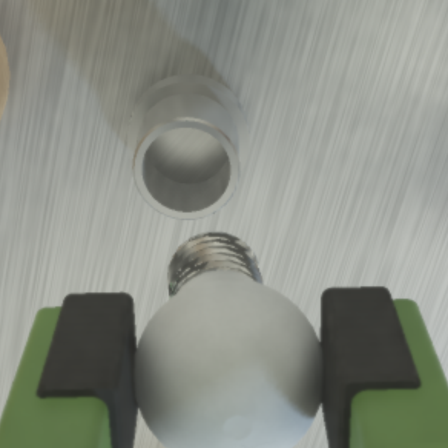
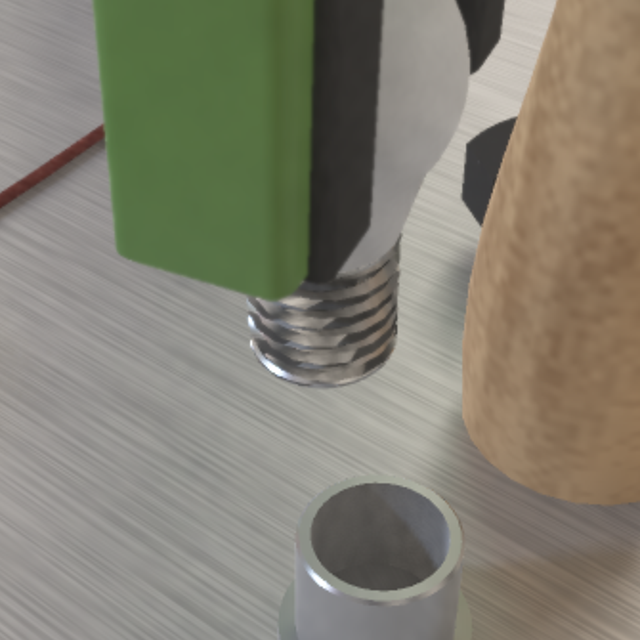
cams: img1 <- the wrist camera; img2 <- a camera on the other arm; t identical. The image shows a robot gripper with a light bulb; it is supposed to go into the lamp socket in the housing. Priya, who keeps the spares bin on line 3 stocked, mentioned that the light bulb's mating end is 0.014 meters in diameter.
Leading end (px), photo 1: (213, 272)
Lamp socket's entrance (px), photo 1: (186, 170)
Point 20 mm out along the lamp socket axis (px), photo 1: (183, 215)
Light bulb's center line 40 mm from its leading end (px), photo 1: (237, 423)
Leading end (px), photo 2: (323, 339)
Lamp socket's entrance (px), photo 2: (380, 534)
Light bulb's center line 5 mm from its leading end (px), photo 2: (322, 299)
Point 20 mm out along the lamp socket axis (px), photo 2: (388, 399)
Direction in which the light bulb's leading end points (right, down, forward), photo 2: [0.01, 0.75, 0.66]
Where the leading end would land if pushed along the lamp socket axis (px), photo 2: (320, 549)
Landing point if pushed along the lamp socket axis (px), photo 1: (213, 198)
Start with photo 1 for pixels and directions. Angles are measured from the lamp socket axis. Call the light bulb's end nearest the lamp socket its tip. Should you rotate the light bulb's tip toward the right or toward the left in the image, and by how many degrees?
Toward the right, 4°
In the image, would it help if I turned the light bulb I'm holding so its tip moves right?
Yes
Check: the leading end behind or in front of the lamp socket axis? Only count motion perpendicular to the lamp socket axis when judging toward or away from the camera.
Behind
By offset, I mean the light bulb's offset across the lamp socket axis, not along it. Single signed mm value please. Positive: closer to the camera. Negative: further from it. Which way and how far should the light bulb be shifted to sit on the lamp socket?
5
